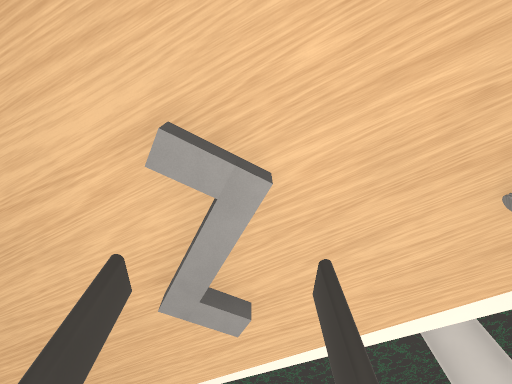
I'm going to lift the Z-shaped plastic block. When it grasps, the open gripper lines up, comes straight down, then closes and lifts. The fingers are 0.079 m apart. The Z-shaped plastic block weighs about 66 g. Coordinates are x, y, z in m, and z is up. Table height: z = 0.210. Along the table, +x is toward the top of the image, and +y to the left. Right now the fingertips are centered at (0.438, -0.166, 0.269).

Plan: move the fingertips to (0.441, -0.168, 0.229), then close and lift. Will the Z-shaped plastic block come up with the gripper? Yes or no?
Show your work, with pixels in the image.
Open fingertips: (163, 214) and (304, 219)
Their height above the table: 0.019 m
Way in: clear.
Between the pads: nothing. They close 0.003 m short of it.
Answer: No
